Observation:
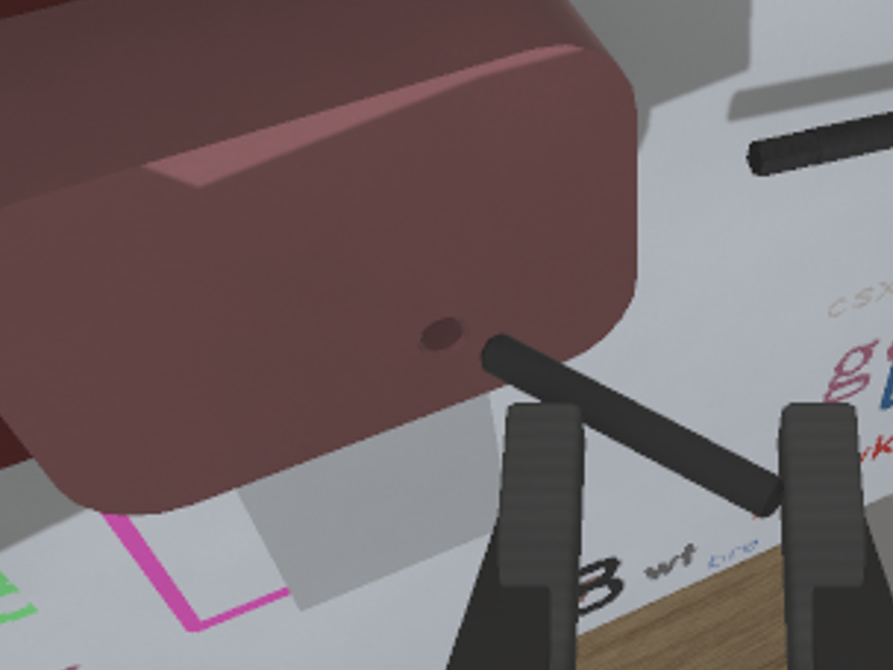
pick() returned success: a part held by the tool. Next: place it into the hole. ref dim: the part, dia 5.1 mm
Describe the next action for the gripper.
Tilt the part's tail end 31° left and 10° toward the camera, pivoting on its leading end. Move the part 4 mm left and 5 mm away from the camera. Then guide it straight in.
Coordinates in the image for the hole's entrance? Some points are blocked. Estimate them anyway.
(443, 337)
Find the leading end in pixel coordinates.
(488, 349)
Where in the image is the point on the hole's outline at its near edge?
(436, 324)
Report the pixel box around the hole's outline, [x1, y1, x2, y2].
[422, 321, 465, 354]
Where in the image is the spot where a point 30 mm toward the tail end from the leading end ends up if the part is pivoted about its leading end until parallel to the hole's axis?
(600, 548)
